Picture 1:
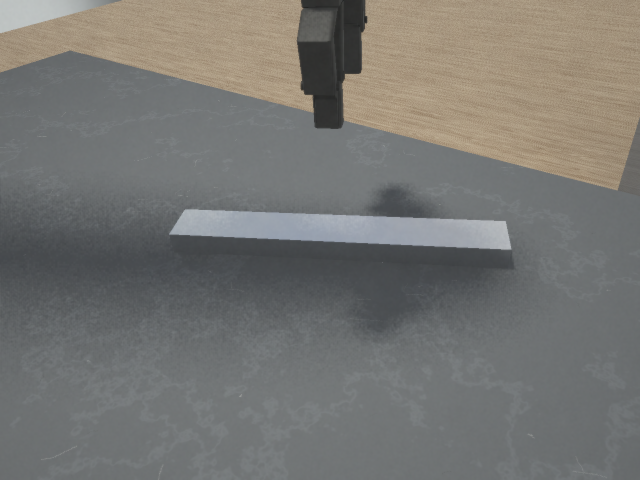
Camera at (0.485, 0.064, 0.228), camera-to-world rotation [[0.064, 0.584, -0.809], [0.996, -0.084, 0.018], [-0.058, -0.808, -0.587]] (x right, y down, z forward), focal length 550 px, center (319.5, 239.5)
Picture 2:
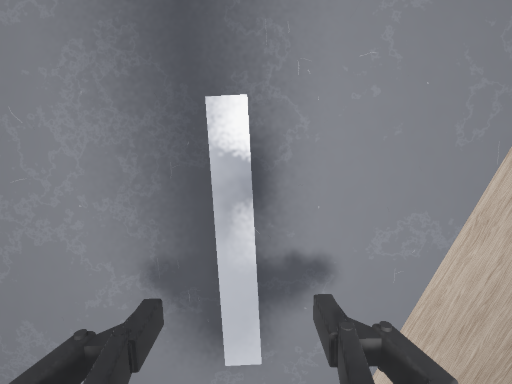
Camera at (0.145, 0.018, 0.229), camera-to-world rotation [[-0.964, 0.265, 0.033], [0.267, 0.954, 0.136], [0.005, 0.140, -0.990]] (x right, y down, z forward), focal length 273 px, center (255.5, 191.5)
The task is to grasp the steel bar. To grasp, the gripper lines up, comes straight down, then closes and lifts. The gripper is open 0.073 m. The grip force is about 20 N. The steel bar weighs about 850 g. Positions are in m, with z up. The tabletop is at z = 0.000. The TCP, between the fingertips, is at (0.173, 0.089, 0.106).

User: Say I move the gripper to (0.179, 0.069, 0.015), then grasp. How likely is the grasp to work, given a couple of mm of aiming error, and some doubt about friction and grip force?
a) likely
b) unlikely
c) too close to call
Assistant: c

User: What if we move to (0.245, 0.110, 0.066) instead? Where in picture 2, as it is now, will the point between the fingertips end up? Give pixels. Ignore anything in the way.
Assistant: (144, 332)

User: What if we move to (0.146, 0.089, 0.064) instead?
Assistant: (282, 262)
